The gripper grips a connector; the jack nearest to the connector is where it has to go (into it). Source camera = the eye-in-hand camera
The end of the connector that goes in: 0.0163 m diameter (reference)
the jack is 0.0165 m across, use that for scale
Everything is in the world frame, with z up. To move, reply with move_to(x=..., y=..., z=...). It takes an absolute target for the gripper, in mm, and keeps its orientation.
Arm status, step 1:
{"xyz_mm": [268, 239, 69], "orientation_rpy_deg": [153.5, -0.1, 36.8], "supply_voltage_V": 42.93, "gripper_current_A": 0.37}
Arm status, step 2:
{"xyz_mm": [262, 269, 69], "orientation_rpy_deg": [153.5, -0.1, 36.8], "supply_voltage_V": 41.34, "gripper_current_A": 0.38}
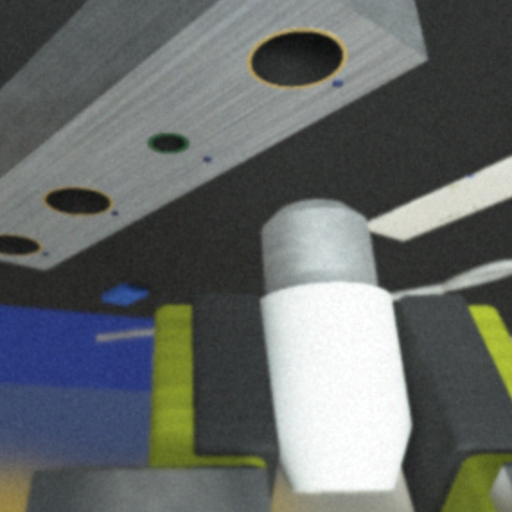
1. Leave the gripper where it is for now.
move_to(x=262, y=269, z=69)
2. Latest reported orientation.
[153.5, -0.1, 36.8]
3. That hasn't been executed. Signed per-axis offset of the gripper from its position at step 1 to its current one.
[-6, 30, 0]
